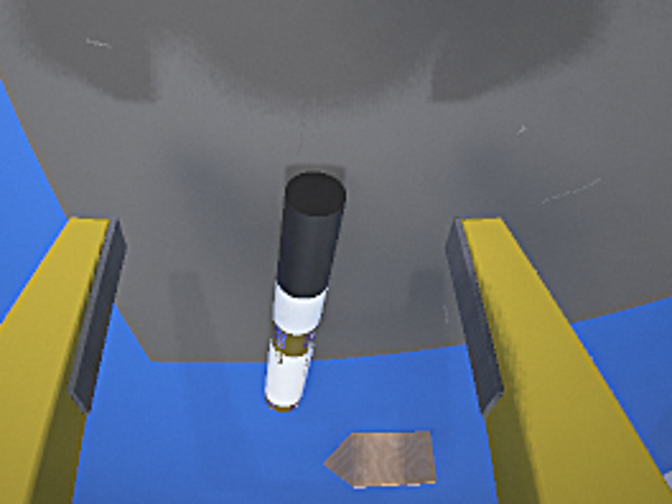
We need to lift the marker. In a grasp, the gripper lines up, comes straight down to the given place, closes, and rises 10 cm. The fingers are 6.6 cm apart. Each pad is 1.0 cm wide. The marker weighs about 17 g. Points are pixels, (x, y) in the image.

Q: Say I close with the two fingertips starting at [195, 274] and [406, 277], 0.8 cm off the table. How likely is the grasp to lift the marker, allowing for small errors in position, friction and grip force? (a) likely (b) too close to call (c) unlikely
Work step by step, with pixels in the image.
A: Way in: clear.
The fingers overlap it by 0.8 cm from their tips.
Width at the pads: 1.5 cm
Once gripped, the pads press on it head-on.
Weight: about 17 g
Center of mass: [295, 323], 2.9 cm horizontally from the middle of where it's gripped
The pads can hold that.
Answer: a
